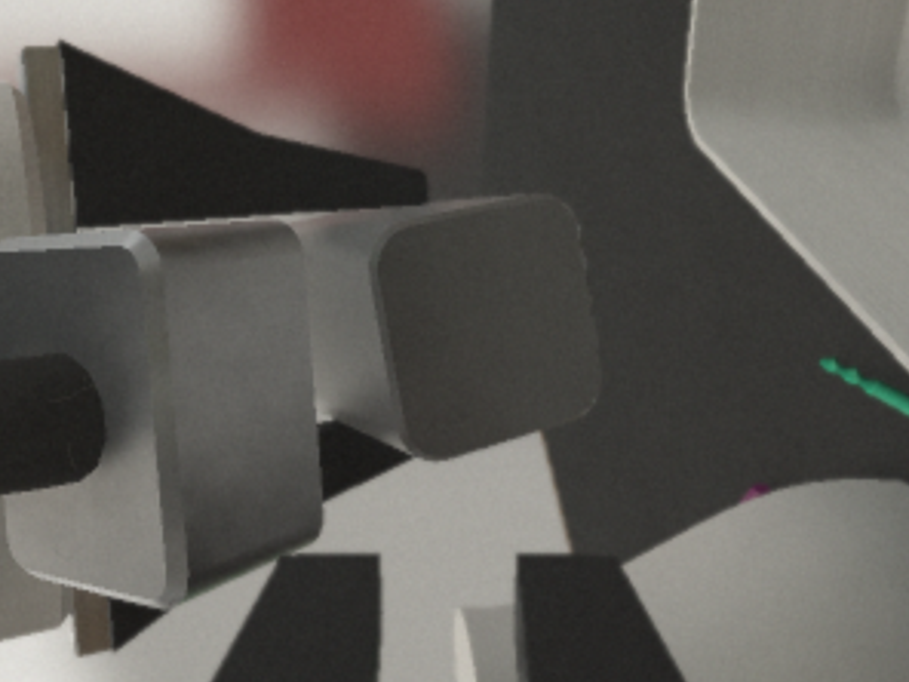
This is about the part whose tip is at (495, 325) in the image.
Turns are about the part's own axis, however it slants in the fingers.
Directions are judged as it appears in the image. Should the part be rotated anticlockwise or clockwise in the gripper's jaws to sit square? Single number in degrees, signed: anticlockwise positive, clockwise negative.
-6
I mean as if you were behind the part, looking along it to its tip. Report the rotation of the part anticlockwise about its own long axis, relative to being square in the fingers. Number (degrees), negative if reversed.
-6
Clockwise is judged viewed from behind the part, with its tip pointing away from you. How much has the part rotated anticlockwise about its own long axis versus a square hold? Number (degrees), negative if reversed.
-6
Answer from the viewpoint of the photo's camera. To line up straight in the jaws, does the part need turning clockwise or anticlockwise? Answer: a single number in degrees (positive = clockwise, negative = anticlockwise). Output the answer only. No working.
+6
